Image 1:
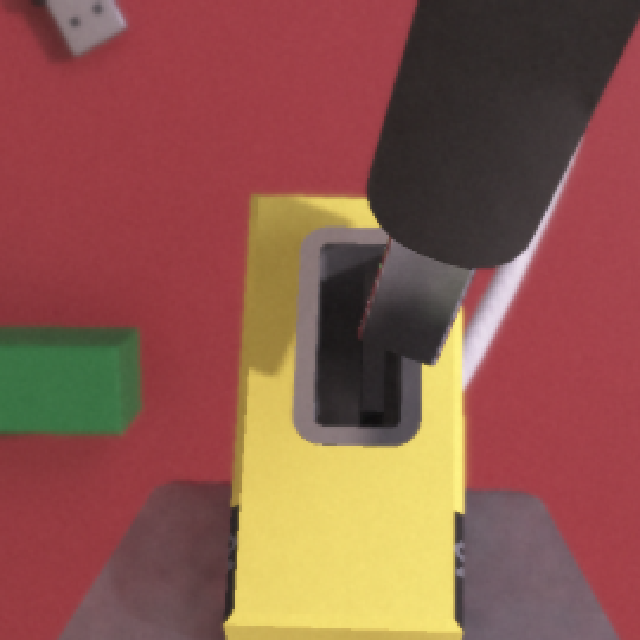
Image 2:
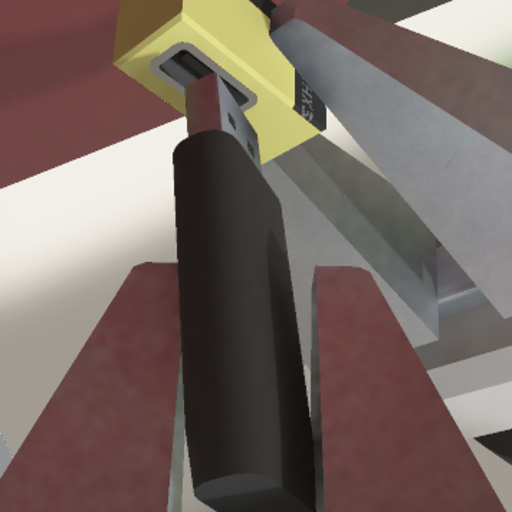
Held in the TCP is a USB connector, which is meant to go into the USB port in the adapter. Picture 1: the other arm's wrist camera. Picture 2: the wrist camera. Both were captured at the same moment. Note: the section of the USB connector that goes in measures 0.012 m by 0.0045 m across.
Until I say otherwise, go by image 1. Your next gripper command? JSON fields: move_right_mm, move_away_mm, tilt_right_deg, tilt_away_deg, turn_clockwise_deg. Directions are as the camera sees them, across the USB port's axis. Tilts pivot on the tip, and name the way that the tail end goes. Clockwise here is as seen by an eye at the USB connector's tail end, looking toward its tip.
{"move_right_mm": -3.6, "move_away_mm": -0.2, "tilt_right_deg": -9, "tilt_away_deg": -1, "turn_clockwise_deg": -17}
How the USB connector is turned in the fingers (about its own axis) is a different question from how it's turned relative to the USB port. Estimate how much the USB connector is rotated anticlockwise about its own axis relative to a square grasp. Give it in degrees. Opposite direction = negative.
+26
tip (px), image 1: (426, 269)
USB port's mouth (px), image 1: (359, 333)
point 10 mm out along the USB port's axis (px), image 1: (363, 232)
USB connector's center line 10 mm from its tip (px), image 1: (472, 149)
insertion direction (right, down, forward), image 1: [0.00, 0.36, 0.93]
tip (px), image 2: (222, 110)
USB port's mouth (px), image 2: (204, 83)
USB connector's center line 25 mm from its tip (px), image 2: (236, 265)
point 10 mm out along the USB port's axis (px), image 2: (201, 143)
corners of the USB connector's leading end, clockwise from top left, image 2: (183, 84), (215, 70), (258, 134), (227, 146)
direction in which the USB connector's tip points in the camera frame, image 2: [-0.08, -0.83, 0.55]
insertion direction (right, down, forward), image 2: [0.02, -0.90, 0.44]
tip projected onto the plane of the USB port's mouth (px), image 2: (223, 70)
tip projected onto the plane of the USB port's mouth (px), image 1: (419, 334)
